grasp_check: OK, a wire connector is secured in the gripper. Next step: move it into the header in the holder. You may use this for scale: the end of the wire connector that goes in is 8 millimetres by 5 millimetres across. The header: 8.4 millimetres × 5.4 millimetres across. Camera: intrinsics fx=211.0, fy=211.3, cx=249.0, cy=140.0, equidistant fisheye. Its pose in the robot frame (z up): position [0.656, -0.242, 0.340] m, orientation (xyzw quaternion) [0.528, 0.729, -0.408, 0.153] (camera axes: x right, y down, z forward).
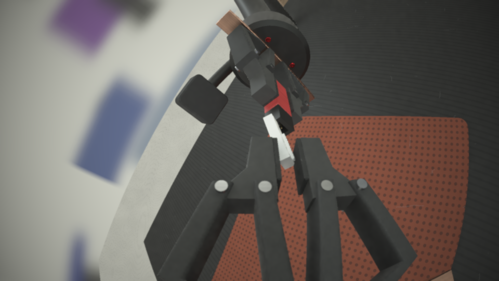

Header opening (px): (280, 128)
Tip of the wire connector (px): (269, 119)
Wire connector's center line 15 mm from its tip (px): (278, 141)
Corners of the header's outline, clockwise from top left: (271, 127), (279, 121), (288, 130), (281, 135)
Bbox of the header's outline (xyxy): [271, 121, 288, 135]
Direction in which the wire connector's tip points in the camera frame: [-0.22, -0.76, 0.61]
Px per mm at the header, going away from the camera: 1.3
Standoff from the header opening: 1.3 mm
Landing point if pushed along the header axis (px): (269, 118)
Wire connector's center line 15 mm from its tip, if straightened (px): (271, 139)
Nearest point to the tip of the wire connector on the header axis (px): (280, 130)
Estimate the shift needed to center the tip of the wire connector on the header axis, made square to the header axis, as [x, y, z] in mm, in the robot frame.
[1.2, 0.8, -9.7]
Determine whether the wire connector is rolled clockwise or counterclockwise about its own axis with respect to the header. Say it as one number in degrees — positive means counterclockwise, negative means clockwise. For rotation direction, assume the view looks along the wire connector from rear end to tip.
-17
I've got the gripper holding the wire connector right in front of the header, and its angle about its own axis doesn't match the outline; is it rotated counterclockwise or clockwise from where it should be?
It's rotated 17° clockwise from where it should be.
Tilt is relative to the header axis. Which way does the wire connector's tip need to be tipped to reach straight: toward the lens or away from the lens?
Away from the lens, by 9°.
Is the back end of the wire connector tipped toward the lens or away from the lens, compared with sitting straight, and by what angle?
Away from the lens, 9°
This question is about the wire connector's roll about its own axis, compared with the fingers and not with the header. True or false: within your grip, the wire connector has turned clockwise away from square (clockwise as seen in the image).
False
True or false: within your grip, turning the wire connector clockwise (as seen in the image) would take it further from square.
False
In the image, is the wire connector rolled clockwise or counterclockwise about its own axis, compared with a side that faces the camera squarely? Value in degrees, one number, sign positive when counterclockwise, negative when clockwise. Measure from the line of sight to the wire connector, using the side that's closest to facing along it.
7
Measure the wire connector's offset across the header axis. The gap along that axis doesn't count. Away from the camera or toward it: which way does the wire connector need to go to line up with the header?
away
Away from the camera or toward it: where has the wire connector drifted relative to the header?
Toward it
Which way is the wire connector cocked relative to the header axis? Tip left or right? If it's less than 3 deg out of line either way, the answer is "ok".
Left
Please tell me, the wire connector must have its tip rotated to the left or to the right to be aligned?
To the right.
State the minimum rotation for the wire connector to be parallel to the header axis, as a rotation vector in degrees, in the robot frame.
[10, -11, -6]
